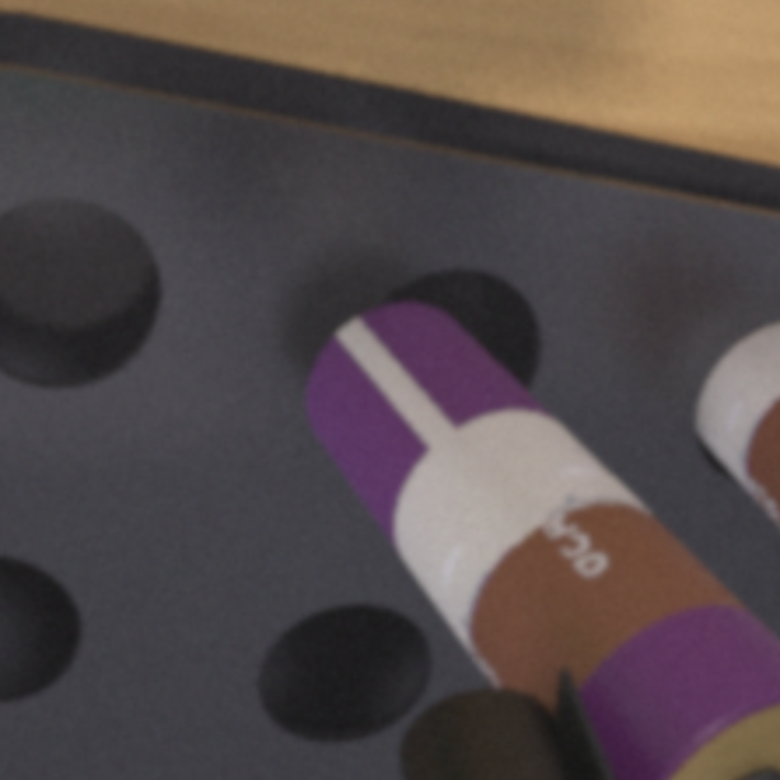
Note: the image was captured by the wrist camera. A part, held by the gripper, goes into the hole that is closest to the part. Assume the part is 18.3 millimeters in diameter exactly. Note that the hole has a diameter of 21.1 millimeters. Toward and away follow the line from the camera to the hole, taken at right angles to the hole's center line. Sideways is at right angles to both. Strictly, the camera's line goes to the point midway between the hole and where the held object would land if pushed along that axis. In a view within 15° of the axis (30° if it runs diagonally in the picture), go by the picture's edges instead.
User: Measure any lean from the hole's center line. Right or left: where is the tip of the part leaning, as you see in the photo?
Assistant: left

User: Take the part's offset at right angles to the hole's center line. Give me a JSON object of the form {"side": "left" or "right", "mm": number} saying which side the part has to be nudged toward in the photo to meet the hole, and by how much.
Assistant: {"side": "right", "mm": 6.6}

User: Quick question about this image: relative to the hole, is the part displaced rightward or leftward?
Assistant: It's displaced leftward.

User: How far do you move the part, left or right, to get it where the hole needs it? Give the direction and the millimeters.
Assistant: 6.6 mm right

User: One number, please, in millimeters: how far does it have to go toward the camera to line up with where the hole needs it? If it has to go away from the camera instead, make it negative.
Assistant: -5.1 mm

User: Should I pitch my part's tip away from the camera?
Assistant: Yes.

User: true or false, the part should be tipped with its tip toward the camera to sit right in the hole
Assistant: false

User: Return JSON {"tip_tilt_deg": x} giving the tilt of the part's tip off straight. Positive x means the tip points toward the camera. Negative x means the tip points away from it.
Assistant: {"tip_tilt_deg": 7}
